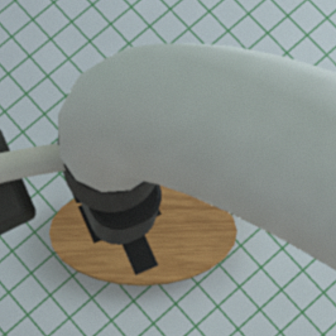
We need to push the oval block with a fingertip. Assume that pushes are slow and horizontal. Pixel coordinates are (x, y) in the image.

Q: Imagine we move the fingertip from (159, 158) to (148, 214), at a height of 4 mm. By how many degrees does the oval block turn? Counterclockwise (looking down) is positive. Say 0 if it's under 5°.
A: 0
